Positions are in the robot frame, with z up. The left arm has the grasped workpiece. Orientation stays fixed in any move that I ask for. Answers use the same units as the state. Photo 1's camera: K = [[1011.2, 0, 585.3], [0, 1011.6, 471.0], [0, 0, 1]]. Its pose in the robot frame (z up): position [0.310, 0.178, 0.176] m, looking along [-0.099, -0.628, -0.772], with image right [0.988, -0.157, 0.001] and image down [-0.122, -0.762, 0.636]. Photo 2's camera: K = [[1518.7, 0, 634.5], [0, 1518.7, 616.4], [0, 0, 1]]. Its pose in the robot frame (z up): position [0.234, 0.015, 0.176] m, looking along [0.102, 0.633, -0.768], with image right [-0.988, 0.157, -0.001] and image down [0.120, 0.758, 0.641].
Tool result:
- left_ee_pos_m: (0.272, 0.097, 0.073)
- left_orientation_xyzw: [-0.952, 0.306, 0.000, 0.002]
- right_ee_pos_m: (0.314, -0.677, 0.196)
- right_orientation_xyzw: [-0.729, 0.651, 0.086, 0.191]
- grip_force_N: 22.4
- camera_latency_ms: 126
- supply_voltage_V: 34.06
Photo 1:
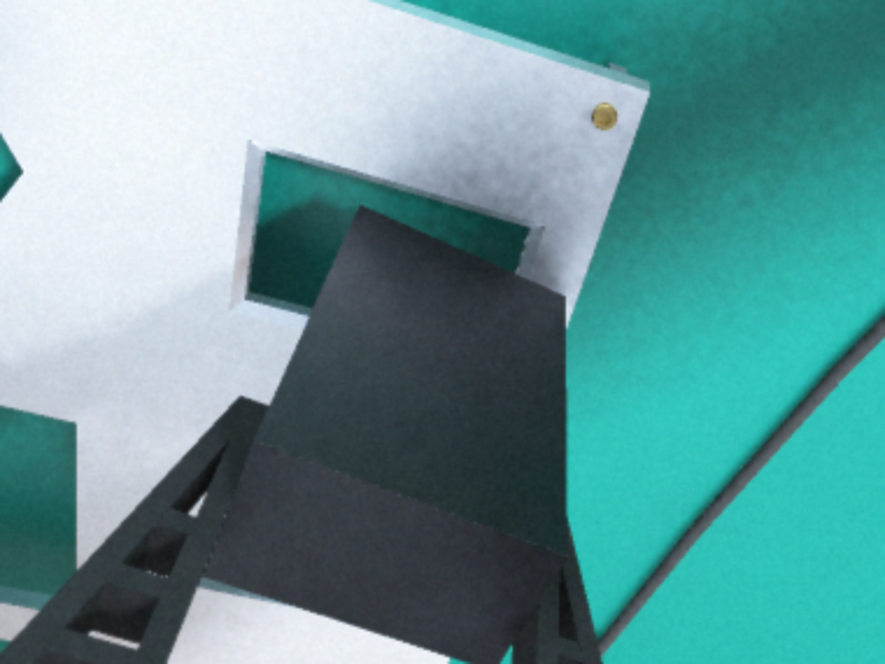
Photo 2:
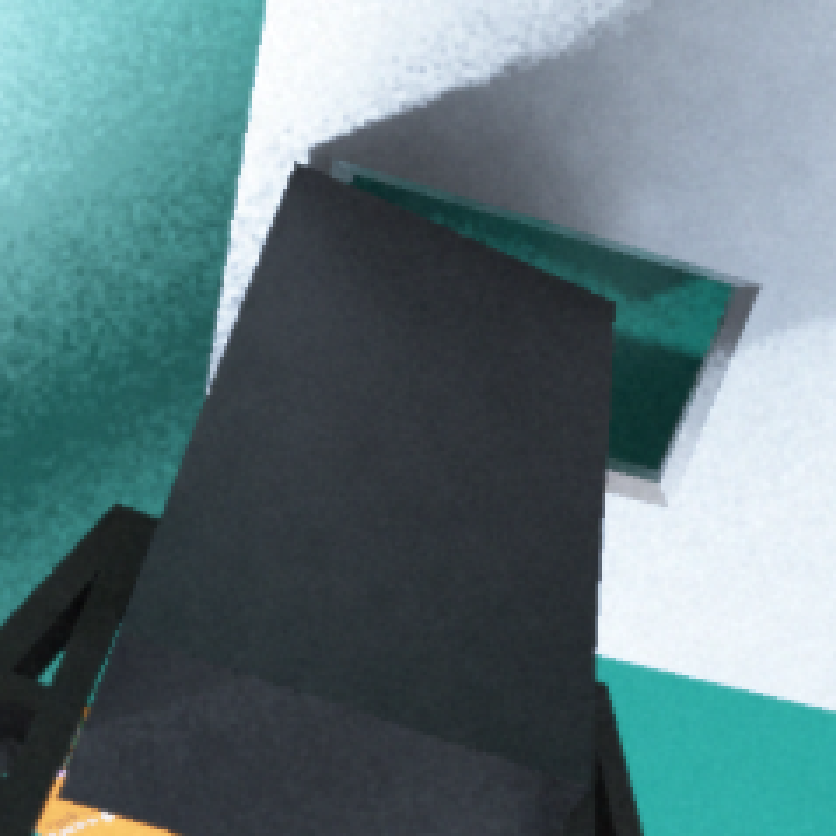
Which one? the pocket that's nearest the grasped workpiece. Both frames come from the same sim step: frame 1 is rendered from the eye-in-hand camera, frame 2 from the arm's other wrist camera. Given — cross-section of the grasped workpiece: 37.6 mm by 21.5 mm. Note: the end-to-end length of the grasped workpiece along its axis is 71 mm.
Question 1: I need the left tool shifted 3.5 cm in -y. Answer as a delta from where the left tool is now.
(0.000, -0.035, 0.000)
